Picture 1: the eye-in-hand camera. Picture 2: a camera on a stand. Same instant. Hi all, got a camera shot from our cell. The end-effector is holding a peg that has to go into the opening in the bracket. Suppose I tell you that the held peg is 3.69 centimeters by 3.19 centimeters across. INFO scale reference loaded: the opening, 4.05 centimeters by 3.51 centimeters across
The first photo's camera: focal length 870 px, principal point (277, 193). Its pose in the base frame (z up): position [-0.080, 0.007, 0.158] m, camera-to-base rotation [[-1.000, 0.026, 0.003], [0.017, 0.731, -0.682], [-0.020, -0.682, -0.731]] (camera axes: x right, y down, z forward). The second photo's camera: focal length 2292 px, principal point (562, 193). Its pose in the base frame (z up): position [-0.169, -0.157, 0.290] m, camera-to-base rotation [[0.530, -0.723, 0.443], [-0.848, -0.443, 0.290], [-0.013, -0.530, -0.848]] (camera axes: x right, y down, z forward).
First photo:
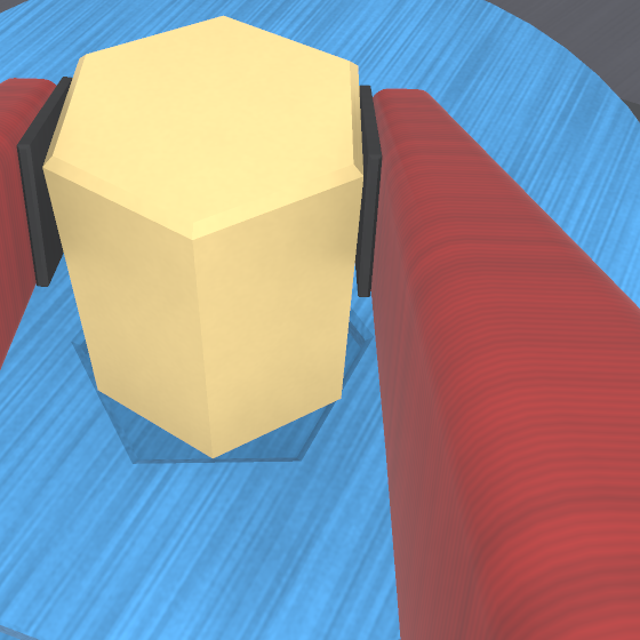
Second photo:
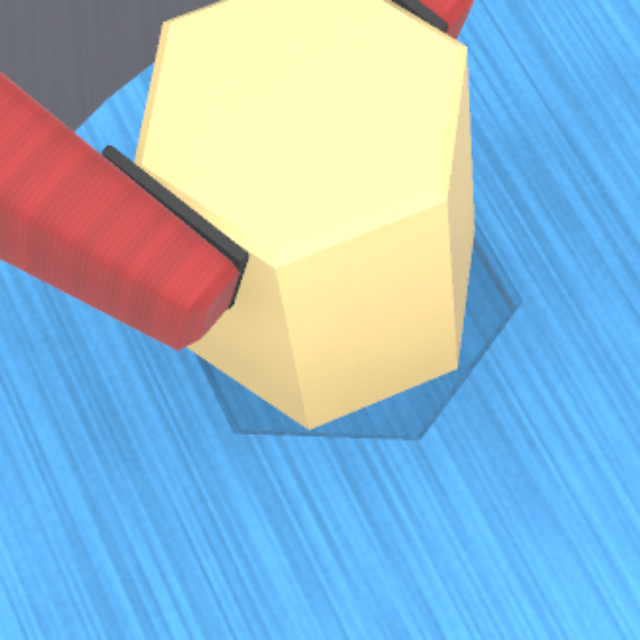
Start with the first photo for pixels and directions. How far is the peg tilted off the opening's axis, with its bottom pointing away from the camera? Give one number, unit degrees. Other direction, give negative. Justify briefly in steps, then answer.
Bottom at (225, 341)
30 mm back along its center line: (215, 186)
If it were straight, that would be at (208, 195)
The difference has a component of 8.1 px farther from the camera
At about 6.31 px/mm, that's 8.1 / 6.31 = 1.3 mm
Its tail end leans asin(1.3 / 30) = 2° that way, so its bottom points closer to the camera
=> -2
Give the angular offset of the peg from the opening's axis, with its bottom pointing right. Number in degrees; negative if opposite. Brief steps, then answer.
Bottom at (225, 341)
30 mm back along its center line: (215, 186)
If it were straight, that would be at (208, 195)
The difference has a component of 8.2 px right
At about 8.73 px/mm, that's 8.2 / 8.73 = 0.9 mm
Its tail end leans asin(0.9 / 30) = 2° that way, so its bottom points left
=> -2
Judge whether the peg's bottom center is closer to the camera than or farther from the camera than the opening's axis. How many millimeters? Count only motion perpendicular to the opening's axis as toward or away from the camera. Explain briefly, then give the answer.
The first photo: bottom at (225, 341), opening at (222, 338)
The second photo: bottom at (331, 290), opening at (342, 295)
Let g be the gap along the axis, d the offset away from the first photo's camera, and s the offset to the right in the first photo
s ≈ 0.4 mm
In the first photo it looks -0.4 mm out along the axis: 0.56 g + 0.83 d = -0.4
In the second photo it looks 0.8 mm out along the axis: 0.5 g - 0.52 d - 0.69 s = 0.8
Solving: g = 1.0 mm, d = -1.1 mm
=> Closer, 1.1 mm
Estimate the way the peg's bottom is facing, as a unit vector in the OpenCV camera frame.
[0.00, 0.72, 0.70]
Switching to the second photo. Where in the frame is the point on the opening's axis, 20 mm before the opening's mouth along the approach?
(325, 206)
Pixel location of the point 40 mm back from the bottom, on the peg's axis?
(302, 113)
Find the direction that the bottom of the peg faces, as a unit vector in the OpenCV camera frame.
[-0.01, 0.49, 0.87]
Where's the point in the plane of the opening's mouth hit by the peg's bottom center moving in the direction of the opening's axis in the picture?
(332, 294)
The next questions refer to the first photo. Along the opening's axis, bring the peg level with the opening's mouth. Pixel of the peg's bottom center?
(225, 345)
